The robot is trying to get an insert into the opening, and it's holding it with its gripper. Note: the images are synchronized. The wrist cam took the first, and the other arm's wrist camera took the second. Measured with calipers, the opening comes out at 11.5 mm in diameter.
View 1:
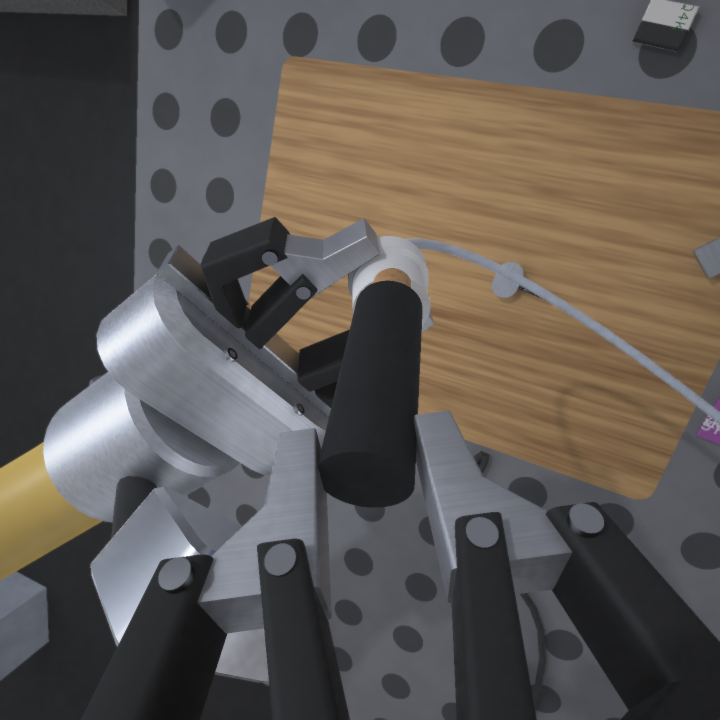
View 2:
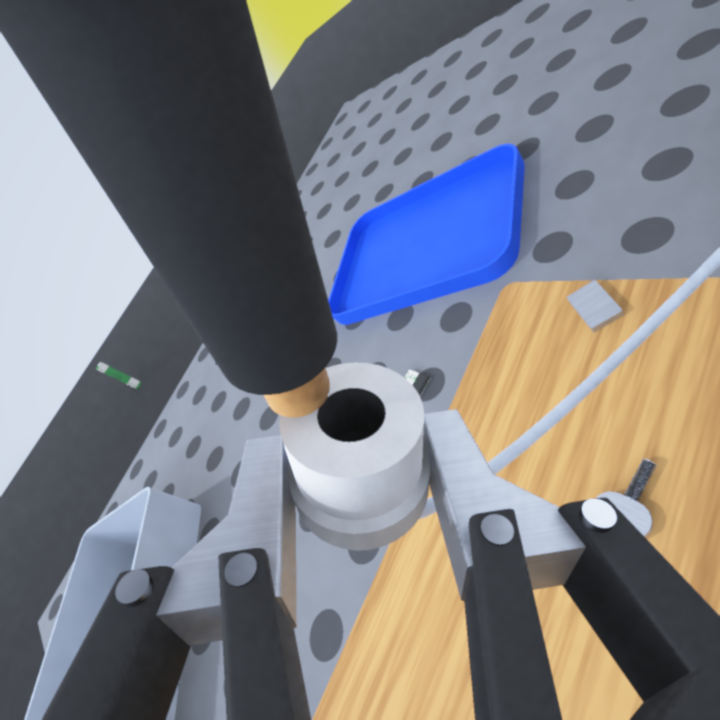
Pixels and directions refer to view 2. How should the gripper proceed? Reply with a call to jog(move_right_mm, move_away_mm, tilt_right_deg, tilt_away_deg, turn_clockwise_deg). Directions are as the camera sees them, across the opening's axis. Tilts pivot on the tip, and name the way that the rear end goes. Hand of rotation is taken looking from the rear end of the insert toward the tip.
jog(7.9, -6.4, 5, 7, 0)
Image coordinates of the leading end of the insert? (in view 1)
[392, 284]
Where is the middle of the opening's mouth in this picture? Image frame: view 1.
[391, 310]
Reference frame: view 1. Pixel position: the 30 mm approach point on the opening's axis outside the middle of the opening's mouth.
[399, 378]
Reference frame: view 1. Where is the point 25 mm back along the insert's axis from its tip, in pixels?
[384, 338]
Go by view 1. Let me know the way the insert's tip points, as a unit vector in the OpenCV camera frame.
[0.13, -0.67, 0.73]
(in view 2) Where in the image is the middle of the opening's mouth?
[351, 413]
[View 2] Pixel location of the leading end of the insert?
[299, 390]
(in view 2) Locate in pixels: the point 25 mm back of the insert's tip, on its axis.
[250, 283]
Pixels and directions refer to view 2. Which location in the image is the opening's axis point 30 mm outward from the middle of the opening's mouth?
[328, 254]
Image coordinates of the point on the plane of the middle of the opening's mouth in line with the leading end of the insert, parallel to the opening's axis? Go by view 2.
[300, 395]
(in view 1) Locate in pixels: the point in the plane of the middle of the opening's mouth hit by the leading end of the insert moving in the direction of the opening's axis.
[392, 281]
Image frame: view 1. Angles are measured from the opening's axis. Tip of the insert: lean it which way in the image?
Left
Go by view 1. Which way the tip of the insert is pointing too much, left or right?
It points too much to the right.
